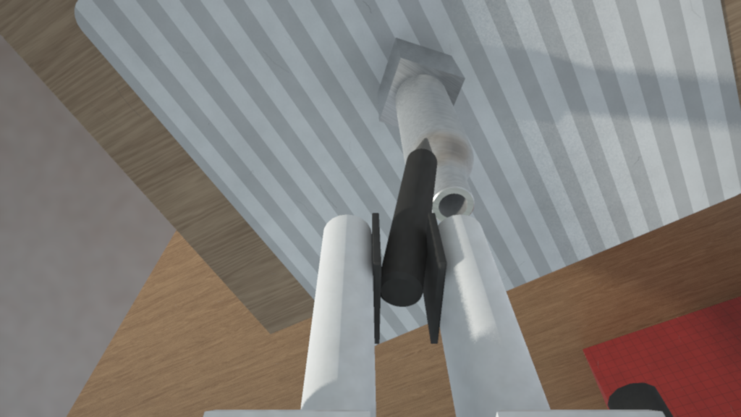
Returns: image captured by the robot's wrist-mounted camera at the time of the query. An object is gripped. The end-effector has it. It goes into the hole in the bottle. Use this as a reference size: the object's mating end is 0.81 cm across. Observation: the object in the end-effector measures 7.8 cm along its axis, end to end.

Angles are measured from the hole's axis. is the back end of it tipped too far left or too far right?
left

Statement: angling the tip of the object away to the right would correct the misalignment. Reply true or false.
false

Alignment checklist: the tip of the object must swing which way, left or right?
left

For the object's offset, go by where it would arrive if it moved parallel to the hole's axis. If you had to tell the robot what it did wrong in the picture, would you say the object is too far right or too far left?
I'd say it's too far left.

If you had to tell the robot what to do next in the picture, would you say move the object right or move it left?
I'd say move it right.

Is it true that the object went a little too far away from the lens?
No
